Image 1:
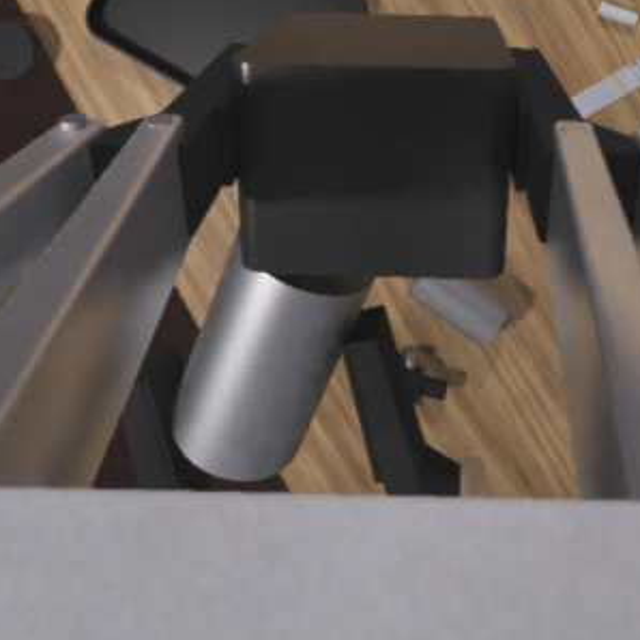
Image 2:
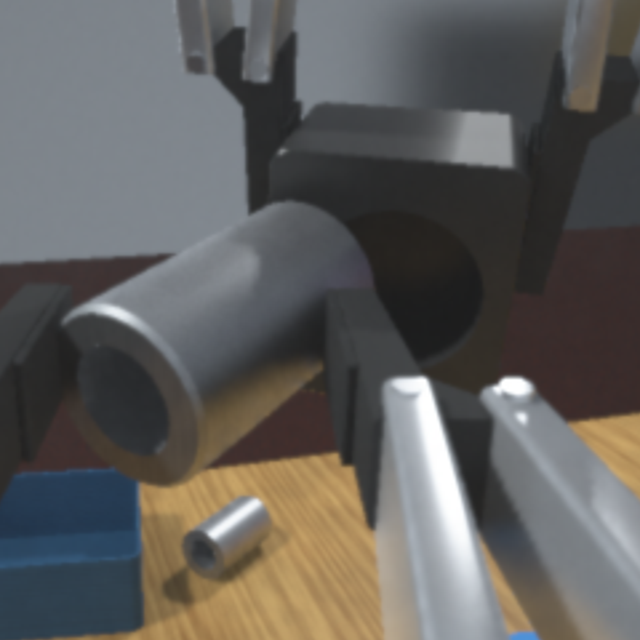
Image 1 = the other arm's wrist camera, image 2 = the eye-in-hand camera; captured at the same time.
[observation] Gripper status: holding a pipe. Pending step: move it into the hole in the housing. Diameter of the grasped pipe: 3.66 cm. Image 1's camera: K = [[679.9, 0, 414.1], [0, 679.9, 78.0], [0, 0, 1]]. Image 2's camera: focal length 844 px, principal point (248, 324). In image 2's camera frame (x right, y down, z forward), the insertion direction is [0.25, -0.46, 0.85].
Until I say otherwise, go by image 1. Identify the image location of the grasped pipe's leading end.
(309, 246)
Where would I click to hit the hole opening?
(389, 209)
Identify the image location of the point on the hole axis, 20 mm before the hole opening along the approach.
(389, 279)
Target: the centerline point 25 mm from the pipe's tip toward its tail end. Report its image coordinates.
(277, 325)
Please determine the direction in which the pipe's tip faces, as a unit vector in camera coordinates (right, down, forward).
[0.38, -0.89, -0.27]
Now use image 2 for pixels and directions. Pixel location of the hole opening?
(391, 295)
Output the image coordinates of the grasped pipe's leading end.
(302, 279)
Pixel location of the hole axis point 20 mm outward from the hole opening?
(381, 335)
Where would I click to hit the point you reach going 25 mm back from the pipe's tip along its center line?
(237, 323)
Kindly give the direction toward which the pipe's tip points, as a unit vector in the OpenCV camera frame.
[0.58, -0.40, 0.71]
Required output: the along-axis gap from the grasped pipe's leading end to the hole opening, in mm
8.3 mm
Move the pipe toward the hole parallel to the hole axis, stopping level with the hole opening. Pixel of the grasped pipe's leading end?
(309, 265)
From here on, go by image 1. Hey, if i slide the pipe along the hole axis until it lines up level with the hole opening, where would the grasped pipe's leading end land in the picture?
(309, 216)
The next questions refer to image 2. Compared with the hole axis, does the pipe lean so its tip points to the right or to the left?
Right
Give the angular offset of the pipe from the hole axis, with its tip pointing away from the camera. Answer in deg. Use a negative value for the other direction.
-7
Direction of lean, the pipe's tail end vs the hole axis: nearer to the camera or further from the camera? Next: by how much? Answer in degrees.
Further, 7 deg
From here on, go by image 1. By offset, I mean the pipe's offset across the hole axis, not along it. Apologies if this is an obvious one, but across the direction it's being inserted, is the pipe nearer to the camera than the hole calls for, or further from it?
nearer
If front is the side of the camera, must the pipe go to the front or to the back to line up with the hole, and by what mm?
To the back, 2.7 mm.
